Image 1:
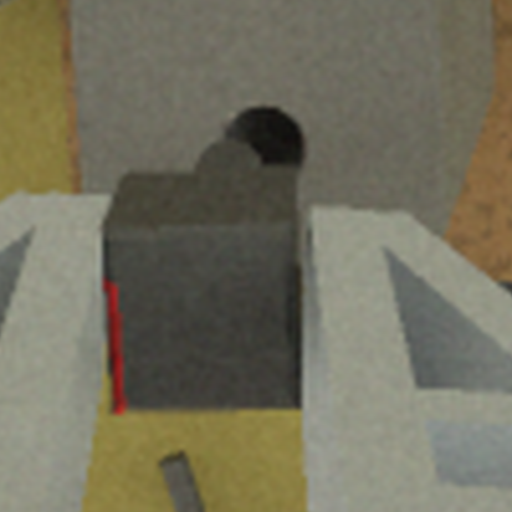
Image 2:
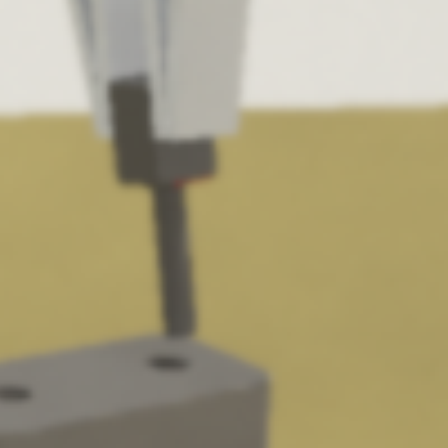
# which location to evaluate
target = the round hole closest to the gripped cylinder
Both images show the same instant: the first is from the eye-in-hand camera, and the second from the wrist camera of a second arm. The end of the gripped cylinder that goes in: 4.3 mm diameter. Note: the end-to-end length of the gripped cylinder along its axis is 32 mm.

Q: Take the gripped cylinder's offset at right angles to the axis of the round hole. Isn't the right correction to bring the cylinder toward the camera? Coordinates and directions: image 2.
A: No
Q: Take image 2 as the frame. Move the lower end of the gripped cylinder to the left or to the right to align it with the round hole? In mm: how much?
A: 1.3 mm left
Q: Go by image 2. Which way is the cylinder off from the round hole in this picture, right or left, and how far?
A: Right, 1.3 mm
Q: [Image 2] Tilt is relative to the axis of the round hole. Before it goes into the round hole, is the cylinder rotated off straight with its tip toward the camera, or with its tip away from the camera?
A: It's rotated with its tip toward the camera.
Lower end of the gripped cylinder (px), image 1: (229, 173)
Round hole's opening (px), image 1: (262, 148)
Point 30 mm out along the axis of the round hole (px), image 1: (155, 296)
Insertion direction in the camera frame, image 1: [0.27, -0.21, 0.94]
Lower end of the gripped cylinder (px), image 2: (180, 334)
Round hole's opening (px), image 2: (168, 362)
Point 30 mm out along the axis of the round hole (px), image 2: (178, 127)
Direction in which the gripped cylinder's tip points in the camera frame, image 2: [0.11, 0.99, 0.09]
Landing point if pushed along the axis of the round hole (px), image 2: (179, 364)
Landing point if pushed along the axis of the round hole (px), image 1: (241, 157)
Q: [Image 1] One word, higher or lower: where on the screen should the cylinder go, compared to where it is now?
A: higher
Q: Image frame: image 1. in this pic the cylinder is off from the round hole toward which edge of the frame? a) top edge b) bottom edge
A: b
